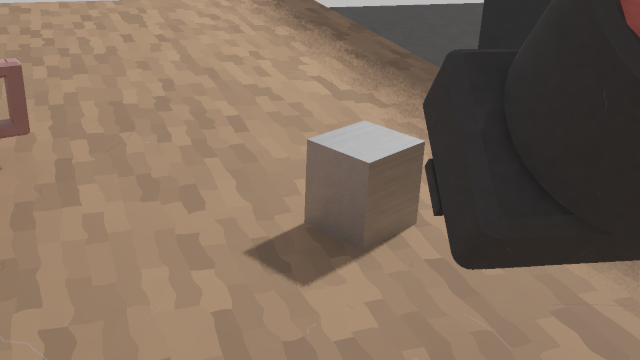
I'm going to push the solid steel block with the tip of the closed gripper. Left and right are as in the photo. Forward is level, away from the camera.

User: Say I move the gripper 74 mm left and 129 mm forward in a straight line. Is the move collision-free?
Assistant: No
